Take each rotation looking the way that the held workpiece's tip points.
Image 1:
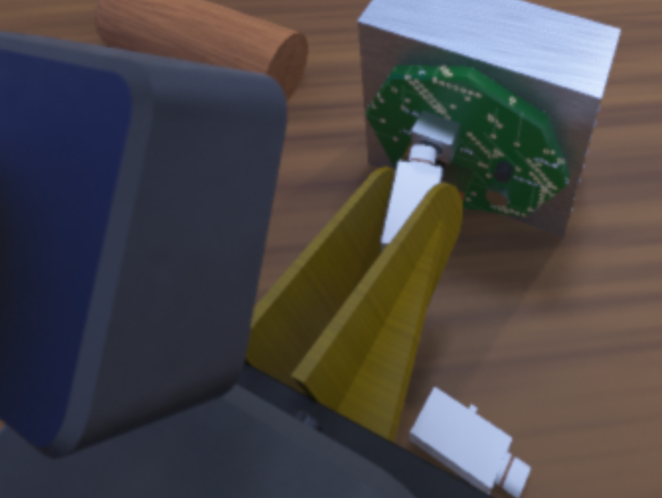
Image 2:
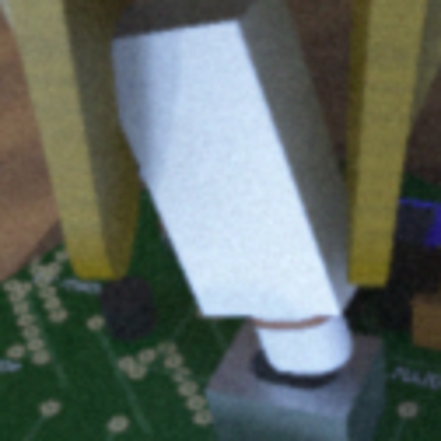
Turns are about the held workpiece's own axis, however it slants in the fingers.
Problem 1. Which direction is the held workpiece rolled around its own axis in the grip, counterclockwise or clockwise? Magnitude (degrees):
23° clockwise

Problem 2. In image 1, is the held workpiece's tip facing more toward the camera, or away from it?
away
